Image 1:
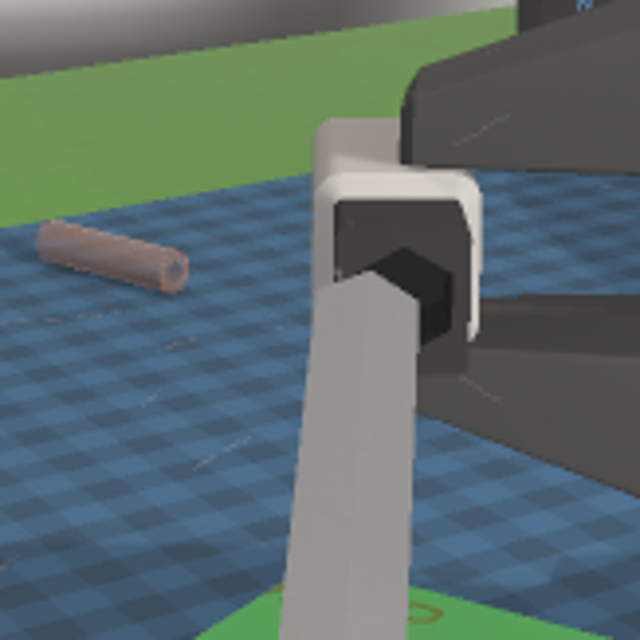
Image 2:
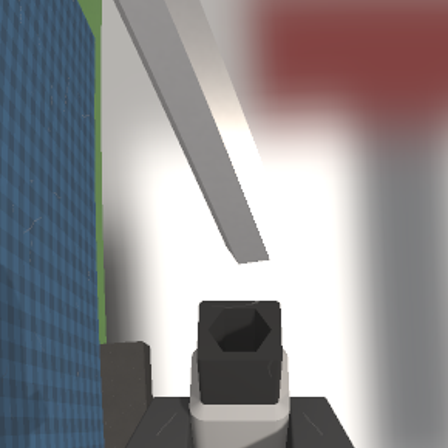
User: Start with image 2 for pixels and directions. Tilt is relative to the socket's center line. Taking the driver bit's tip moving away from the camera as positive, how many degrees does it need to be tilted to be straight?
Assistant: 3.3°
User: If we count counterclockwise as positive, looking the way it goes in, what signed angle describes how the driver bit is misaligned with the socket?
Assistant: -6.1°
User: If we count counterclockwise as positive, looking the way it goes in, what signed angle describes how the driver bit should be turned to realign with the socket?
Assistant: 6.1°
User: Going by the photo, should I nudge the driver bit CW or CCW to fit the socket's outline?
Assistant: Nudge it 6.1° CCW.
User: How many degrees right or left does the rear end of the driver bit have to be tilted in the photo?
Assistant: 17.6° right.
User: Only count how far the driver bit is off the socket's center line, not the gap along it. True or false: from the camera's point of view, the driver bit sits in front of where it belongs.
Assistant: False
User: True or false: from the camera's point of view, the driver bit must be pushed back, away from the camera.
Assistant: False
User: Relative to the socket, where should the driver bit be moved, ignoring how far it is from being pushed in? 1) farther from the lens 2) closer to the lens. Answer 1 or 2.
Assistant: 2
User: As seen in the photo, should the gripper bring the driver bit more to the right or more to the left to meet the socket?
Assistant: It should bring it more to the left.
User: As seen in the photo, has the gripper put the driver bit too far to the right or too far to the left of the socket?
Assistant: It has put it too far to the right.
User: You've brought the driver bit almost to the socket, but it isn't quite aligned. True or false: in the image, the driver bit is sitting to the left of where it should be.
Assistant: False
